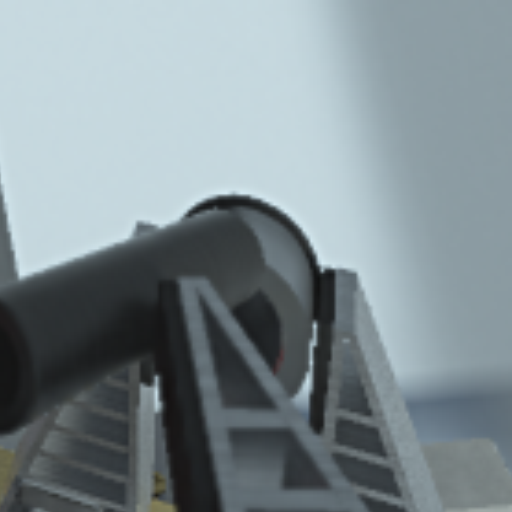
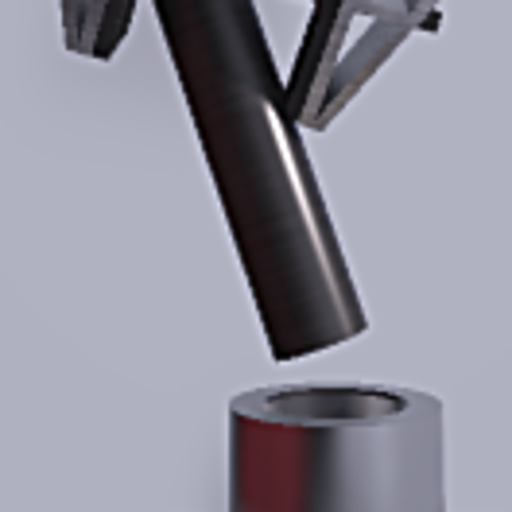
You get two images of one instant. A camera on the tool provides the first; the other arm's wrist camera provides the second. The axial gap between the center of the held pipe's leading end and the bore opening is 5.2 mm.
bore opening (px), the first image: (227, 332)
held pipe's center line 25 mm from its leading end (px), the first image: (144, 291)
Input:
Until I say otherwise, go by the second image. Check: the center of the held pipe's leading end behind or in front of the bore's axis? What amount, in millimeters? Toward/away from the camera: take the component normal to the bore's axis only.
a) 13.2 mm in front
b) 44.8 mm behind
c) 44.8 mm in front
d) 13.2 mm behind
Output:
d
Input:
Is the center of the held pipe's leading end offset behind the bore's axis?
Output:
yes
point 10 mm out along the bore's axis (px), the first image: (220, 358)
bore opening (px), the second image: (335, 402)
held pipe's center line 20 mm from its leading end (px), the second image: (272, 203)
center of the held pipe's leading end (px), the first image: (223, 255)
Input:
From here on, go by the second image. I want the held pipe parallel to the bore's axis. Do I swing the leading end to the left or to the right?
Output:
left
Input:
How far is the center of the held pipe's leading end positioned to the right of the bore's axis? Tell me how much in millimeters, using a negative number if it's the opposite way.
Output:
-1.8
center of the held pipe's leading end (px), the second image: (321, 342)
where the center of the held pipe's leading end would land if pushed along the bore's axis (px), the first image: (226, 245)
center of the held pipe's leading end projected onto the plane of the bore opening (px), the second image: (321, 381)
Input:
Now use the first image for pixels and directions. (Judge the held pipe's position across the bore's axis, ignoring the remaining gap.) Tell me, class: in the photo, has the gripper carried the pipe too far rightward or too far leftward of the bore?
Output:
It has carried it too far leftward.
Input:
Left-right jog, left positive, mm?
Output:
-3.7 mm
